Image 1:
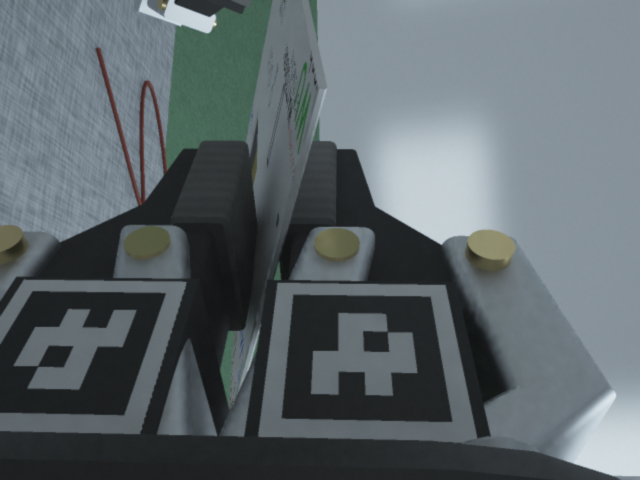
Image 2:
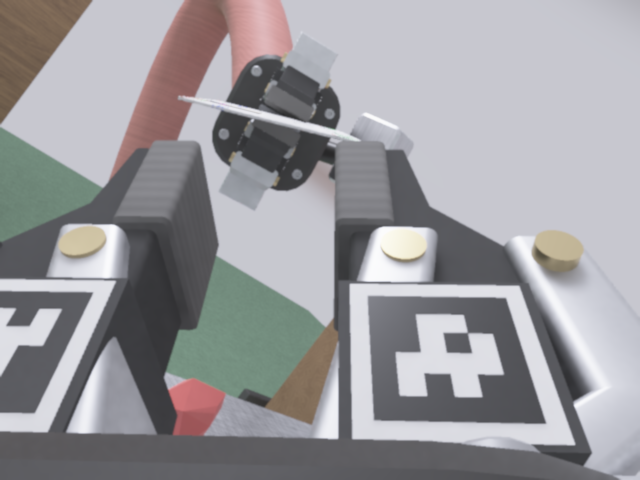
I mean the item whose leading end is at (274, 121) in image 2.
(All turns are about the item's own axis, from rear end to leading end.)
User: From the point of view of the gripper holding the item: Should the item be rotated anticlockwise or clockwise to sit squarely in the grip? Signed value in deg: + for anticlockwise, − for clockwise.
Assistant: 15

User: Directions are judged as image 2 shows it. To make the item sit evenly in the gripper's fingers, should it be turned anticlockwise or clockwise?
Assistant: clockwise

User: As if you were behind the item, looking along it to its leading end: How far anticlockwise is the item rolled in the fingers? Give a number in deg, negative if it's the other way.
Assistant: -15

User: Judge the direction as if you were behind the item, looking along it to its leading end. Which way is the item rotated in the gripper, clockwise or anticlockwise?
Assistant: clockwise
